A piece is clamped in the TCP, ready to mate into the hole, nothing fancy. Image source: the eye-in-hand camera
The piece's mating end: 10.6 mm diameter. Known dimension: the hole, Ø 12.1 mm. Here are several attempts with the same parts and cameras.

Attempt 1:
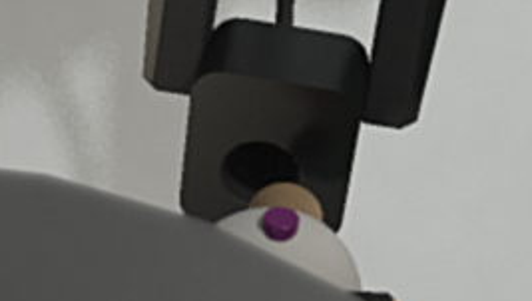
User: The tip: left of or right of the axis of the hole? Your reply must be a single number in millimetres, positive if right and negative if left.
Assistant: 5

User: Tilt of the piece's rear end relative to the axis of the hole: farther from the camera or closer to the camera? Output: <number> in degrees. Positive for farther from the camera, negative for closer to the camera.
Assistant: -6.0

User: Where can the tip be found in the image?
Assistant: (285, 213)

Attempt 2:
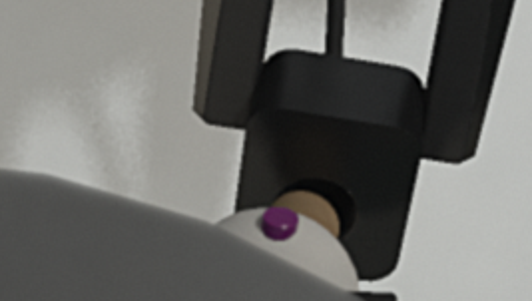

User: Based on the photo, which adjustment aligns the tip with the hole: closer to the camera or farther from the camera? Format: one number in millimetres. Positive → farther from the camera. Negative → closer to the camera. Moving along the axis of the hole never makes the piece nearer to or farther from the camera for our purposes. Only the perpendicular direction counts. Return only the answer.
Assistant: 0

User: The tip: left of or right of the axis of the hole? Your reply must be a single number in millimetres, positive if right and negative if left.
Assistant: -1

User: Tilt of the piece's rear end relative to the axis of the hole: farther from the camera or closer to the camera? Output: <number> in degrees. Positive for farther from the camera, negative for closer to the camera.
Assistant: -7.9

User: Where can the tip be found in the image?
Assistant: (303, 222)

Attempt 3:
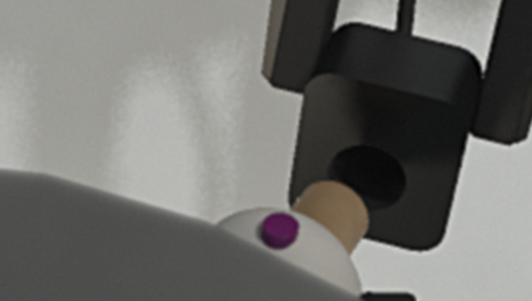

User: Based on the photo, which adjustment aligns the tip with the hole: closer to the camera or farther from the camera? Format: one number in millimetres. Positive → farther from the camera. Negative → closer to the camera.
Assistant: 2

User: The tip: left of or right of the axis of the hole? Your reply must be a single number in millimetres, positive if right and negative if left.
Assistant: -3

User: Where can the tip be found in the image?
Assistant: (335, 211)

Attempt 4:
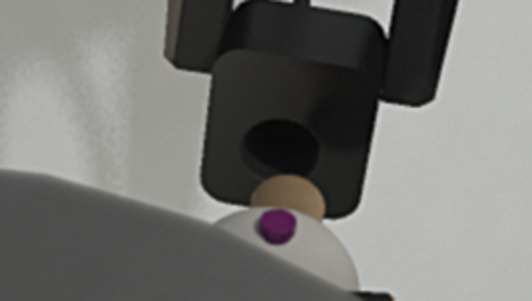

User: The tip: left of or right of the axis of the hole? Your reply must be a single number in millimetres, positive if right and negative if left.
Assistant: 3

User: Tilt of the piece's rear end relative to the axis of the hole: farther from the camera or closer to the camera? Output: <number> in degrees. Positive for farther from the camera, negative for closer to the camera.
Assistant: -1.8

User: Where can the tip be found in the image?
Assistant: (288, 204)

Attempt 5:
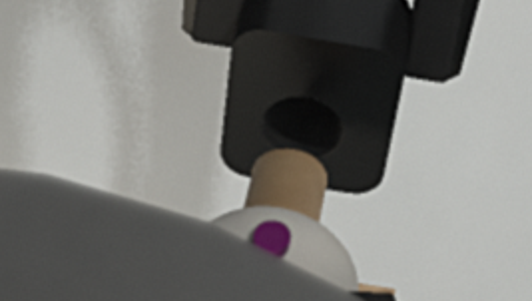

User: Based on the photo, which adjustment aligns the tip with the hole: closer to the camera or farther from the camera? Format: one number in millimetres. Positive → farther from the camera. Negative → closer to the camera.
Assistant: 1

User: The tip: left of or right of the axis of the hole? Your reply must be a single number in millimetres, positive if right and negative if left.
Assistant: 0

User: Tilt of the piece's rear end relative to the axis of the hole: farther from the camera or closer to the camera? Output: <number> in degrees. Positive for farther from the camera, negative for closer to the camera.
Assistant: 7.1

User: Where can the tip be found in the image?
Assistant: (290, 172)

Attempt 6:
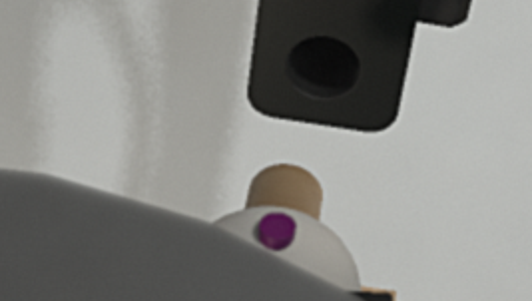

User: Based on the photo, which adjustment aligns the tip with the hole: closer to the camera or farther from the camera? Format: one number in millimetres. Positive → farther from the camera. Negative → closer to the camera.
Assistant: -3

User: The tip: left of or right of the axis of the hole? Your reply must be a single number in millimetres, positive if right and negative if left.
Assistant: -2

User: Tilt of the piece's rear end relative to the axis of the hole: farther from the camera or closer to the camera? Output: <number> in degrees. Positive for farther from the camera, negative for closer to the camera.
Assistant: 1.9

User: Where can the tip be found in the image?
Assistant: (286, 190)

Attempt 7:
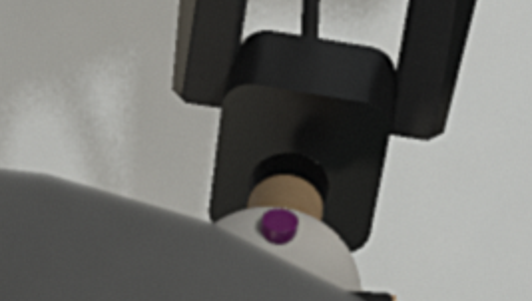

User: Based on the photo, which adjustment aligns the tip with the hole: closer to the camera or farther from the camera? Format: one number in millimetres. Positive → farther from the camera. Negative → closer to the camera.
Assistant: 4

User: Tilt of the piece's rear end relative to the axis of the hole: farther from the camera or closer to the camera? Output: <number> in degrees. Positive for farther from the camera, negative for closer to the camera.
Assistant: -1.6

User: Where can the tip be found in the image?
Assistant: (285, 204)

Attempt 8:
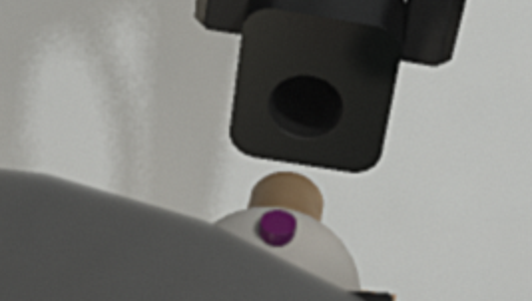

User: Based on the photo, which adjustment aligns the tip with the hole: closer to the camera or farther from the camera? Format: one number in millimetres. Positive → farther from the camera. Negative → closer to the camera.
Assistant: 0

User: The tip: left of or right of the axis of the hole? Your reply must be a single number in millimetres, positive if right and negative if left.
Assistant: 0

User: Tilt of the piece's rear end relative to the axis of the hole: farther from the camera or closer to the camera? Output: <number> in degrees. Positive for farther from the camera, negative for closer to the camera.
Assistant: 0.0

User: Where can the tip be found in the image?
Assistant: (287, 199)
